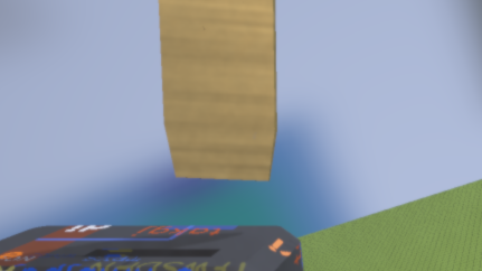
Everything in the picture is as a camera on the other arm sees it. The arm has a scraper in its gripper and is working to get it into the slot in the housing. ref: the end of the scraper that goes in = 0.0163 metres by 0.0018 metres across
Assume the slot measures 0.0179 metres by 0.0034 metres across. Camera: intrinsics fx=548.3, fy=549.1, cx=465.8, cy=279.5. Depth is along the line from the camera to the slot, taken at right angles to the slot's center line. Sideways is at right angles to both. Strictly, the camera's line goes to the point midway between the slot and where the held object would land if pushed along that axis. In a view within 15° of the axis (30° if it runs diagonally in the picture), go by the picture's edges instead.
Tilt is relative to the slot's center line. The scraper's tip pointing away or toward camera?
toward

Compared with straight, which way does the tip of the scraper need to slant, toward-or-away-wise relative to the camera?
Away from the camera

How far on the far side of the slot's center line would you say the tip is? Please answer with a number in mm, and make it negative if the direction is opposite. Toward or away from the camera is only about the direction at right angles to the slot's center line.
+9.0

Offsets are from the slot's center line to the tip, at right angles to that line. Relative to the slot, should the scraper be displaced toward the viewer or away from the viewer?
Toward the viewer

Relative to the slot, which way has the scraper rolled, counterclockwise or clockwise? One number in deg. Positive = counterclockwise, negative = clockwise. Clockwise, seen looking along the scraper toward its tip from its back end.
+7.1

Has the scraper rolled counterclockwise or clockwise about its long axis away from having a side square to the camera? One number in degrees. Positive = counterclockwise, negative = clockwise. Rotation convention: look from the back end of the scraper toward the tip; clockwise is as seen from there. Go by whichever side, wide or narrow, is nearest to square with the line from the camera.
-16.3

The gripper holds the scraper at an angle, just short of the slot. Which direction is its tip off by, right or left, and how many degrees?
Left, 7.8 degrees

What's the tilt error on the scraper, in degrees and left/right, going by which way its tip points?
7.8° left
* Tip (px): (223, 179)
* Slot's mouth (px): (152, 252)
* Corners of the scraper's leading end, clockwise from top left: (175, 177), (268, 181), (269, 181), (177, 177)
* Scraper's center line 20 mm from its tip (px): (219, 46)
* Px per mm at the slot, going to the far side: 2.0

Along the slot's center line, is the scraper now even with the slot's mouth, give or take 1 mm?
No
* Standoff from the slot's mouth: 7.8 mm
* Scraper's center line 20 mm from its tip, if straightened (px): (200, 41)
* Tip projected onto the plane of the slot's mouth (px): (231, 227)
